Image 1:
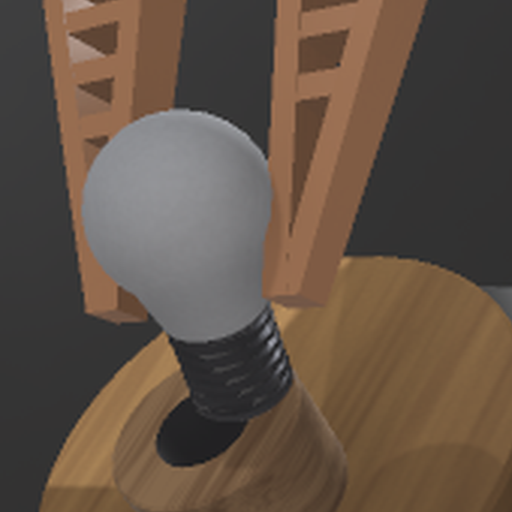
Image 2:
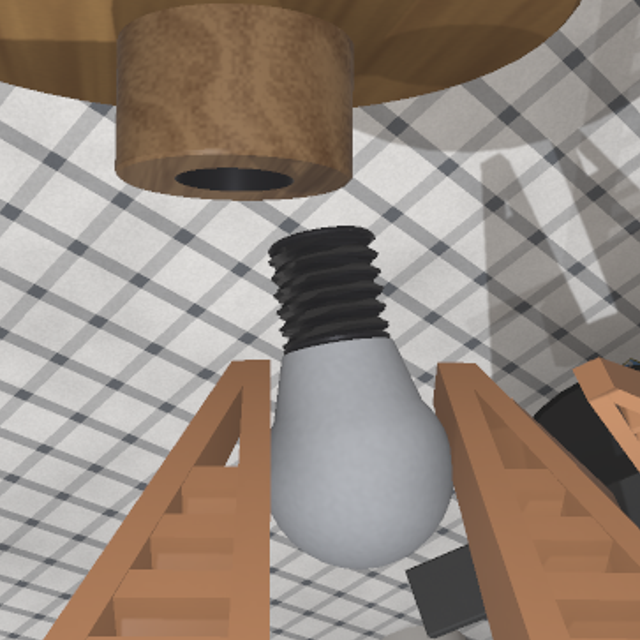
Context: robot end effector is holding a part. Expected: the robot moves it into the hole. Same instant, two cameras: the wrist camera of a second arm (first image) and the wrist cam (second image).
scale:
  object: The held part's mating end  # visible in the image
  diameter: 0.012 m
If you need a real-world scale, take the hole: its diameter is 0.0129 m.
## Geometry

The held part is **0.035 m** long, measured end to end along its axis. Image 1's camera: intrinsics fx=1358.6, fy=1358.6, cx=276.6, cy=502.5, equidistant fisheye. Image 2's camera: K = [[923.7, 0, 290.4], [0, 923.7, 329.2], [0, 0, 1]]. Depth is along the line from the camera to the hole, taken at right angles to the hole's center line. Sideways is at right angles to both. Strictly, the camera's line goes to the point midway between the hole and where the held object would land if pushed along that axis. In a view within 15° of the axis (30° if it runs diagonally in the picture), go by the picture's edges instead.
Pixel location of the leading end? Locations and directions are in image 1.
[243, 388]

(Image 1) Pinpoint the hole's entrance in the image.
[202, 425]

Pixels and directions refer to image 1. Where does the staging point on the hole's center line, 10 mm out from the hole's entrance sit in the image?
[162, 369]

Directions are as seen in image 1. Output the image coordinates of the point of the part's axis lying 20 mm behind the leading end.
[193, 245]

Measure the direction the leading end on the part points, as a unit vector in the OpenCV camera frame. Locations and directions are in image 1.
[0.24, 0.69, 0.69]

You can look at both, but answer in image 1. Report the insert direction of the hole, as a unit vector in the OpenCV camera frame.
[0.42, 0.60, 0.68]

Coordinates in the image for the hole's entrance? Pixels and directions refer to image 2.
[234, 180]

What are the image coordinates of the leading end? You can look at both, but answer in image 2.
[320, 241]

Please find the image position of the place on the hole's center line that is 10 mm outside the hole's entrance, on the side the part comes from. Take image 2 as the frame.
[233, 272]

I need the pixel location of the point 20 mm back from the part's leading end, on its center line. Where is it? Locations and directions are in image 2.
[349, 424]

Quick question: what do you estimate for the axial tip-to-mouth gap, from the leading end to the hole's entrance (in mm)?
6

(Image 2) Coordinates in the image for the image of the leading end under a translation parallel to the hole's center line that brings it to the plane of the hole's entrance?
[320, 182]

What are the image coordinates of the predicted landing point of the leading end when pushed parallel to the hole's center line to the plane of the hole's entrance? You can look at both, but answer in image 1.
[267, 425]

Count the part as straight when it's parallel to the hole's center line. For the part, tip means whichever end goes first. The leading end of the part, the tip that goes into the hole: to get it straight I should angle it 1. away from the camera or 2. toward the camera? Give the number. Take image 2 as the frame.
2

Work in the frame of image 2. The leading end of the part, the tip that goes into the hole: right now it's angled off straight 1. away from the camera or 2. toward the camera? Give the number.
1

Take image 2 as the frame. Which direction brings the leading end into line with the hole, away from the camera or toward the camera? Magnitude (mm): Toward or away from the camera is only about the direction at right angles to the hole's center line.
0 mm

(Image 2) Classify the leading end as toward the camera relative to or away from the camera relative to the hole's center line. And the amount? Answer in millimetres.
0 mm

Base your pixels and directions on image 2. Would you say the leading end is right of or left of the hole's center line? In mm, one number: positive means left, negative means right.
-9

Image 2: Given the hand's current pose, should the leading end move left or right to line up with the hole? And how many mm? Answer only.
9 mm left

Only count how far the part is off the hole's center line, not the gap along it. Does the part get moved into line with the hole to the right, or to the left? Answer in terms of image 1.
left

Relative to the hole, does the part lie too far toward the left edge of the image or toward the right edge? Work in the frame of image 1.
It lies too far toward the right edge.
